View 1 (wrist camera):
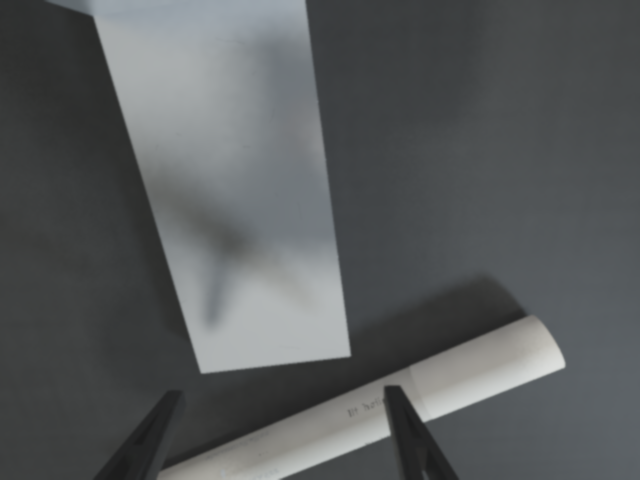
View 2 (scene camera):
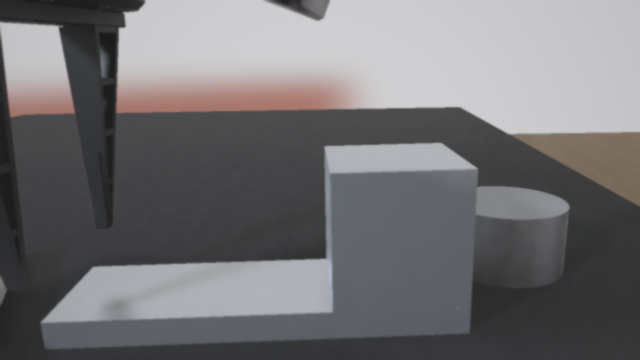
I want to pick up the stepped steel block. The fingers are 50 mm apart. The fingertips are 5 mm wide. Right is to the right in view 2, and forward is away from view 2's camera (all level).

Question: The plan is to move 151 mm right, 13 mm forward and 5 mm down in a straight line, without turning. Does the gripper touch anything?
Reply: Yes.
